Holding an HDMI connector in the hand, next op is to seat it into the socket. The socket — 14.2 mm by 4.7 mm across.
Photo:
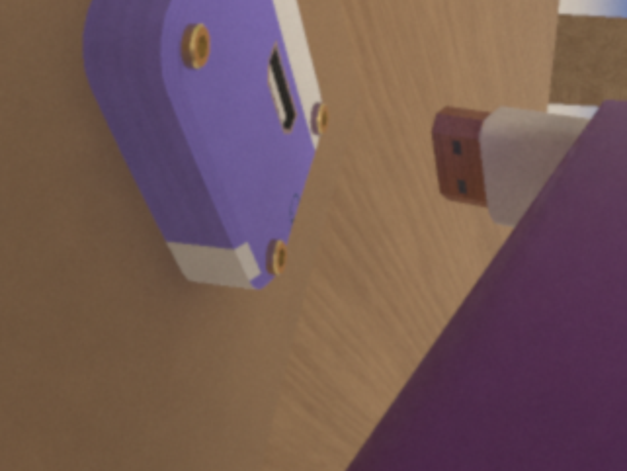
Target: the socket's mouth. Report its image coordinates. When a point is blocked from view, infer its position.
(281,93)
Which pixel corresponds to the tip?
(442,156)
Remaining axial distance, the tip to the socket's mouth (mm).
22.5 mm
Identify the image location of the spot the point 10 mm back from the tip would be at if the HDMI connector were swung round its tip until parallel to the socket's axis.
(510,160)
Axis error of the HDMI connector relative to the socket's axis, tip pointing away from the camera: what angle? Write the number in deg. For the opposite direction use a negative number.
21
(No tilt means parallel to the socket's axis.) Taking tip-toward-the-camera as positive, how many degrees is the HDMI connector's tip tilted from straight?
-21 degrees
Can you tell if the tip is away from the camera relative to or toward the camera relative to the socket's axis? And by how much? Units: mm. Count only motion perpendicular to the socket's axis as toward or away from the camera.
Away, 7.8 mm
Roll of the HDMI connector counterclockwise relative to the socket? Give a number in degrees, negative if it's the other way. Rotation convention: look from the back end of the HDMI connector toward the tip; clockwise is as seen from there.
-23
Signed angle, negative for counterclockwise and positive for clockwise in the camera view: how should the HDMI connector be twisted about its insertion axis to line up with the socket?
-23°
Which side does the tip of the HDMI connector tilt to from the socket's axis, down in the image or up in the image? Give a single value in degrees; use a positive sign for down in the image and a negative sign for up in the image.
-4
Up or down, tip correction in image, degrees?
Down 4°
